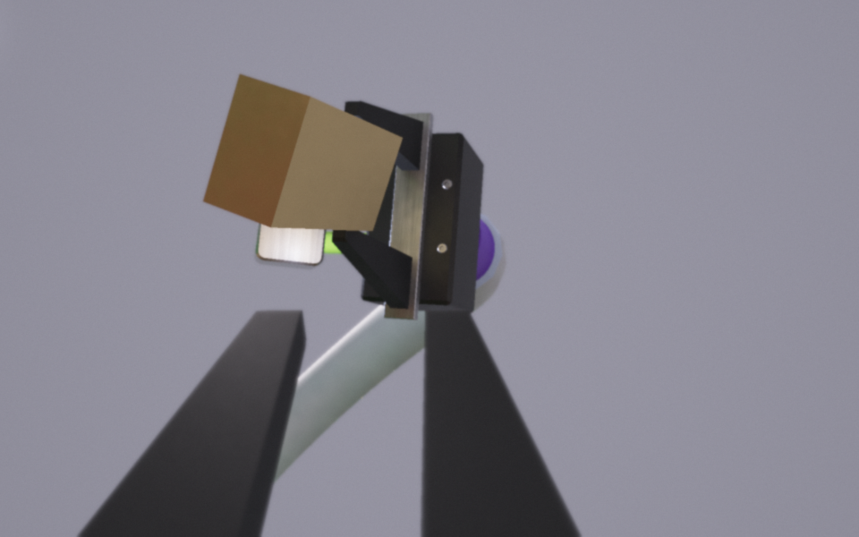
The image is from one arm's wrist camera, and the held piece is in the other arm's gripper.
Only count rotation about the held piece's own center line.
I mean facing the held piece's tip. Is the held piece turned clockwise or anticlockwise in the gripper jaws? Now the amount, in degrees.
17.8° clockwise
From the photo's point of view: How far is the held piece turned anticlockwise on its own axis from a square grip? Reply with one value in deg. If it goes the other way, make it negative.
-17.8
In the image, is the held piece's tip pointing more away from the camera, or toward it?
Toward
